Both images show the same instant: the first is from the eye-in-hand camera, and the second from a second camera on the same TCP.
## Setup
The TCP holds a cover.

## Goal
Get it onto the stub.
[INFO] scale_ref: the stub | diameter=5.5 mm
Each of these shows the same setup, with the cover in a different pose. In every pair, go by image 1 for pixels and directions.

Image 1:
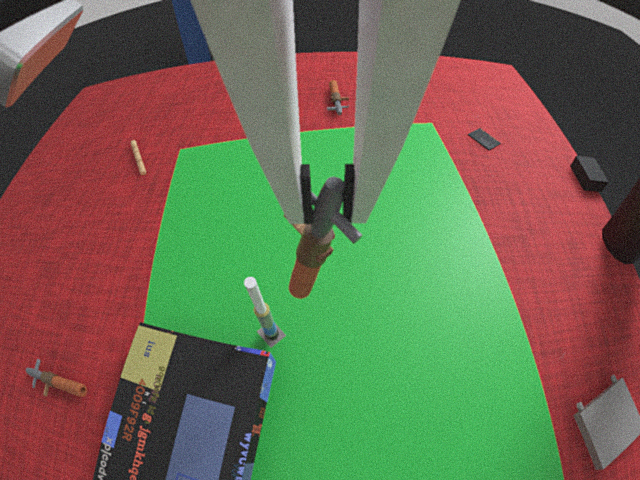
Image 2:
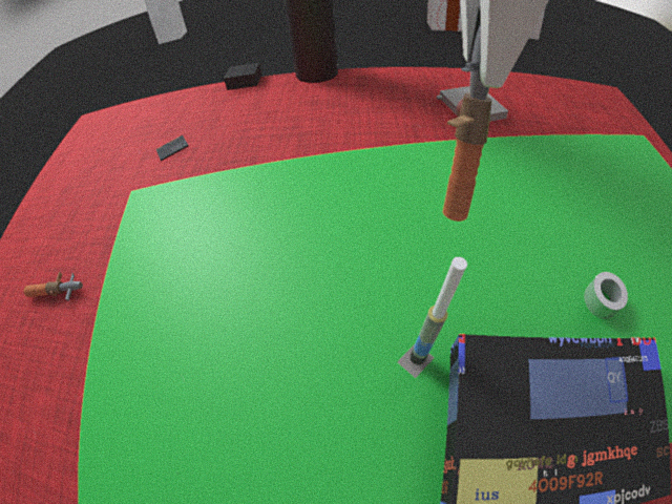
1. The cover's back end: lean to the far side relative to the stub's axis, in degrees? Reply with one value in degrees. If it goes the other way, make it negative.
-3
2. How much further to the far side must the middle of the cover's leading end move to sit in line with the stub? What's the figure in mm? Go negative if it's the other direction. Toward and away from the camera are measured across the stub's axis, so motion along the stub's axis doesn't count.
+10

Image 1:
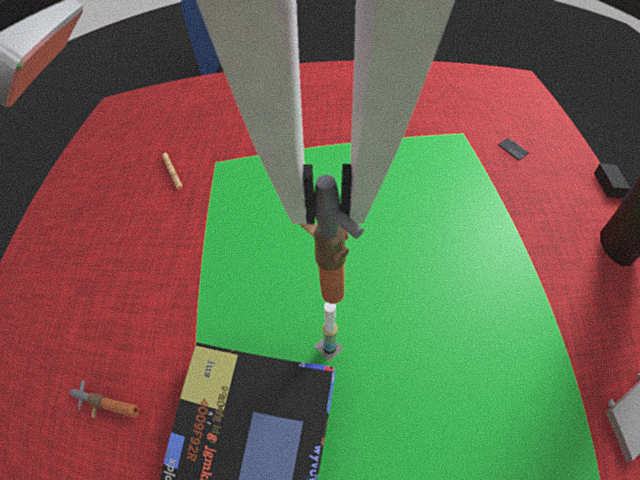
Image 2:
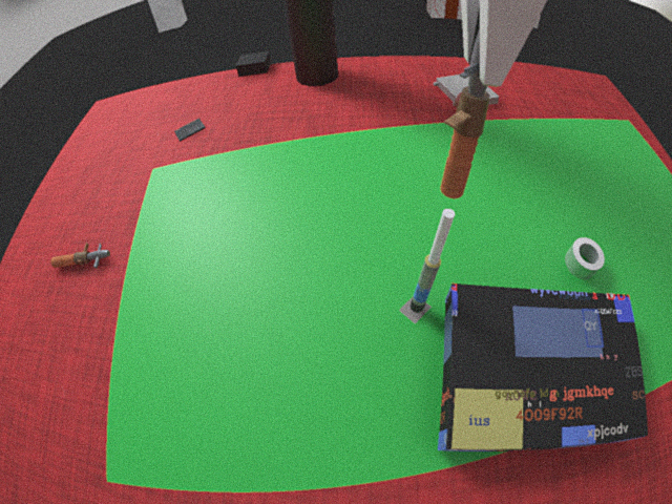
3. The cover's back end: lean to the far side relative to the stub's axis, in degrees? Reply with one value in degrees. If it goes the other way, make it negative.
+2
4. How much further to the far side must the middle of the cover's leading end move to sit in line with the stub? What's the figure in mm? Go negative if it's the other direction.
-1

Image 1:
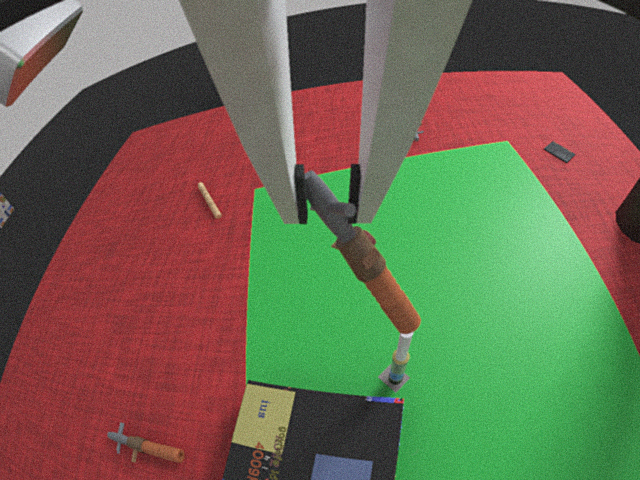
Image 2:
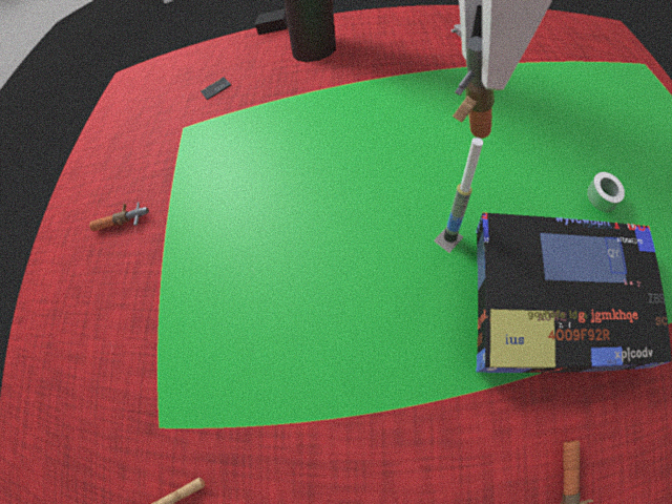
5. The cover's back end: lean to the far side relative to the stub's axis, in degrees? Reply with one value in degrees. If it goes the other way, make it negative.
+10
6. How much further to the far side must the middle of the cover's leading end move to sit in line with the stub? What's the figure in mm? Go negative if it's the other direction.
0

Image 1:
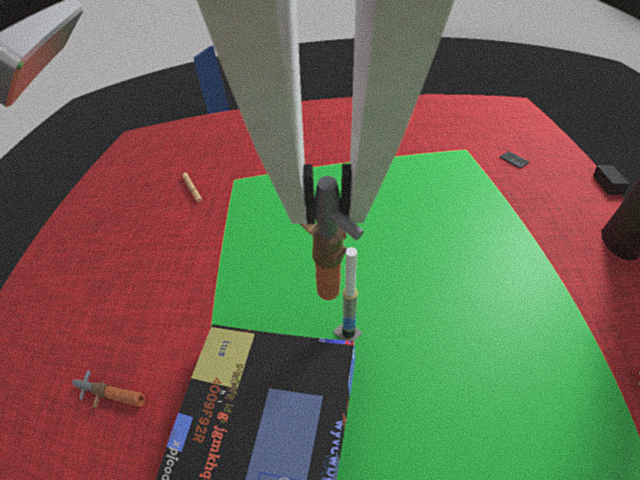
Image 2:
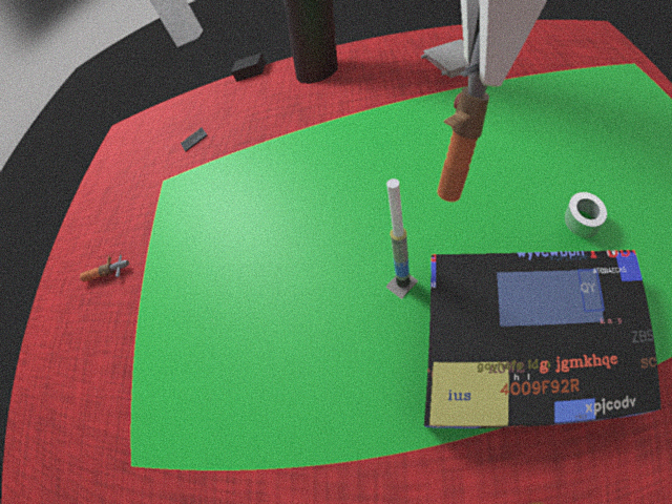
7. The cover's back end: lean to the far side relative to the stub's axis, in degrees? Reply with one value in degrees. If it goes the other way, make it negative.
-11
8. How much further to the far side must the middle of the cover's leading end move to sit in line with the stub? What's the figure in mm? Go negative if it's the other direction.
+23

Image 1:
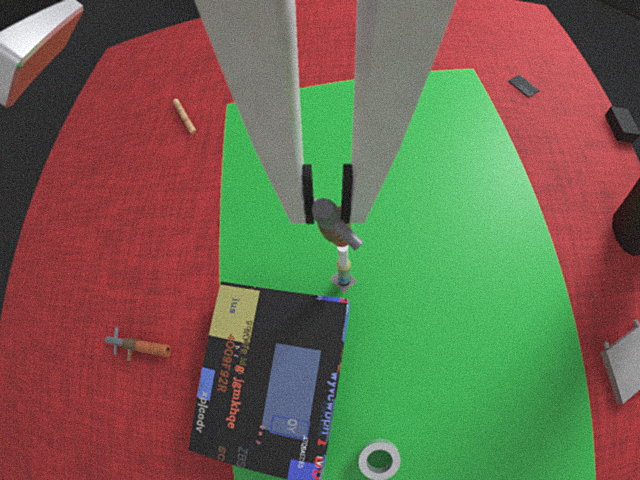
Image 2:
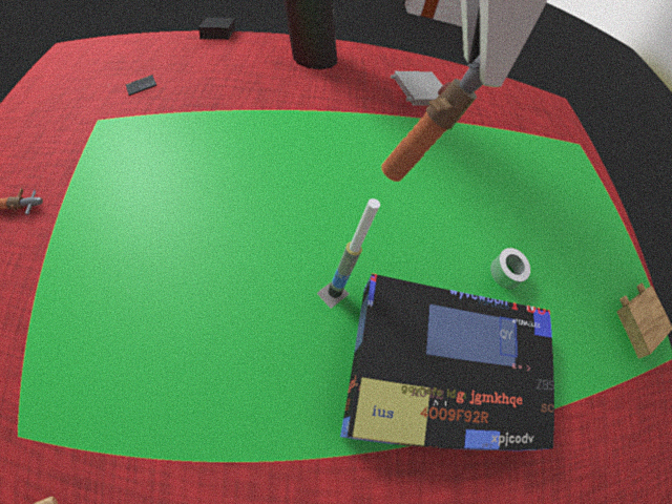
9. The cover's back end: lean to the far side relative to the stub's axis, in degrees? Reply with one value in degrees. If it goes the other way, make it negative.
-13
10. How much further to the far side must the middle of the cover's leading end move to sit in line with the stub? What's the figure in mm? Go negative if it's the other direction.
+1
